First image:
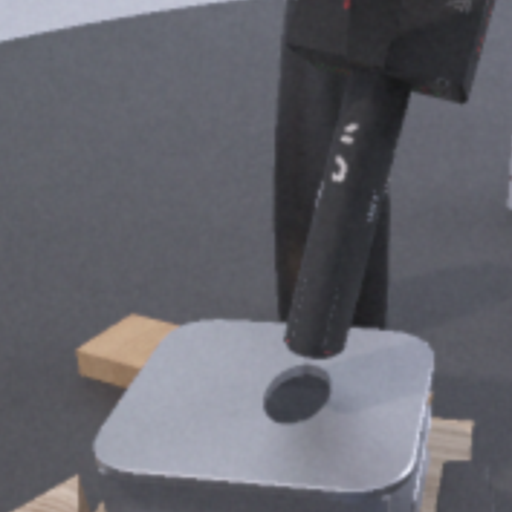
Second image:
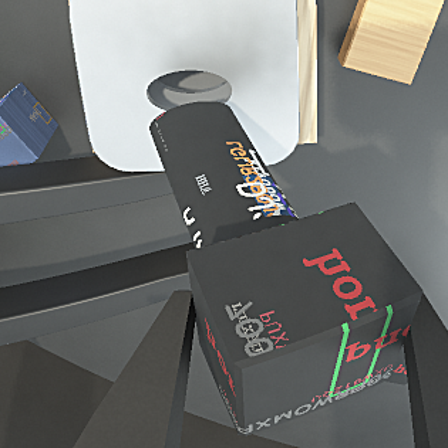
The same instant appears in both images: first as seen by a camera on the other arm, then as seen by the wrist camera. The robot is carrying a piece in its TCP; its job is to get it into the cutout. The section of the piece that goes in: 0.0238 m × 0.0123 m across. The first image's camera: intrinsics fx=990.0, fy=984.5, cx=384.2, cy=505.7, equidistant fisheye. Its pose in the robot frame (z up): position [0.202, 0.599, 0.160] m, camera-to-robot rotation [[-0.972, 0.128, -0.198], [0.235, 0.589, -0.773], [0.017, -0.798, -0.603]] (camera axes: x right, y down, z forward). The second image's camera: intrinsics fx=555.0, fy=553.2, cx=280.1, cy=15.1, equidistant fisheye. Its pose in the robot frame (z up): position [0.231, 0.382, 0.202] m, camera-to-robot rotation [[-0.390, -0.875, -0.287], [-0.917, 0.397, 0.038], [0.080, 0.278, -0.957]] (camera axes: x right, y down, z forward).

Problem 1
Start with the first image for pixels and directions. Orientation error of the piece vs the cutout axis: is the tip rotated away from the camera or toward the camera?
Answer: toward

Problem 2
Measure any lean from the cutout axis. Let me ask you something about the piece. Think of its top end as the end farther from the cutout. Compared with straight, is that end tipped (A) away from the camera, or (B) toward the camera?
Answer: A

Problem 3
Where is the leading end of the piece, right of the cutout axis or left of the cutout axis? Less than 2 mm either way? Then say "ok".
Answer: right

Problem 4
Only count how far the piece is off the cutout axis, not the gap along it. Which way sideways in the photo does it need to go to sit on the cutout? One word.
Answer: left

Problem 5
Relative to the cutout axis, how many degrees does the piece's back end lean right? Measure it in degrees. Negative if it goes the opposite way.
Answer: 15

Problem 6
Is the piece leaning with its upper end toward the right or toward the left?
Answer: Its upper end is leaning toward the right.

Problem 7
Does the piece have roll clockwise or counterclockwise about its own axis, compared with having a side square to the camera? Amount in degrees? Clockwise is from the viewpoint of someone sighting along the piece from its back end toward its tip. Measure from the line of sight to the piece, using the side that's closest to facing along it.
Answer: 8° clockwise

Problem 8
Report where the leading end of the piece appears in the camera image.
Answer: (313, 349)

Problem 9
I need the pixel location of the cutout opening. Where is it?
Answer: (297, 392)

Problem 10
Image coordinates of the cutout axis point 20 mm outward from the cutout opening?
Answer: (294, 307)

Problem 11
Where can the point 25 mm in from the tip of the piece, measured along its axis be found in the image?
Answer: (342, 231)

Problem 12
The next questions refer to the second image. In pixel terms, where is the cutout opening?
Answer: (188, 92)

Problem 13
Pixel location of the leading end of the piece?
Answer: (190, 118)

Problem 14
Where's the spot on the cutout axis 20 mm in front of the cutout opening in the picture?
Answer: (183, 123)

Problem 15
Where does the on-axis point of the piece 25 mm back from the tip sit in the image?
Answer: (218, 177)

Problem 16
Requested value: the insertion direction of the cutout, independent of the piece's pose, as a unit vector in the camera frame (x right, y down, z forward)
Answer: [-0.08, -0.28, 0.96]

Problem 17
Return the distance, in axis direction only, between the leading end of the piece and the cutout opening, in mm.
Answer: 10.3

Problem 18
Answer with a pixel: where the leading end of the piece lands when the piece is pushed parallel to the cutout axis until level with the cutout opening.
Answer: (192, 102)

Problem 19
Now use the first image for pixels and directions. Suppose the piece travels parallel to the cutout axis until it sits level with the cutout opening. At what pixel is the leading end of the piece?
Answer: (314, 392)

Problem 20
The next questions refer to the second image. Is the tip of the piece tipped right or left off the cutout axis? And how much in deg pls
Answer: 21° left

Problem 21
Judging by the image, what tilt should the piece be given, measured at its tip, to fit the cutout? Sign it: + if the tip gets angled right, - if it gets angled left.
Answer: 21°
